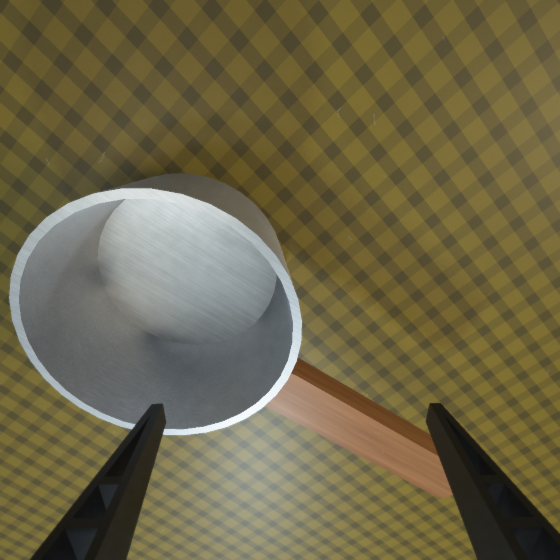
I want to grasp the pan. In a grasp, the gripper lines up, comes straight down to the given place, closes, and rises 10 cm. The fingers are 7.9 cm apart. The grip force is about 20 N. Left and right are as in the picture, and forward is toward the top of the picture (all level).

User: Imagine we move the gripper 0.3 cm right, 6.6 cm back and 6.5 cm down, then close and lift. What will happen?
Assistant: A finger hits the pan on the way in.

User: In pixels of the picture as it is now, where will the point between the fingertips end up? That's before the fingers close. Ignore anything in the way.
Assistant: (294, 415)

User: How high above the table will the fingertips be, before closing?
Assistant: 3.7 cm
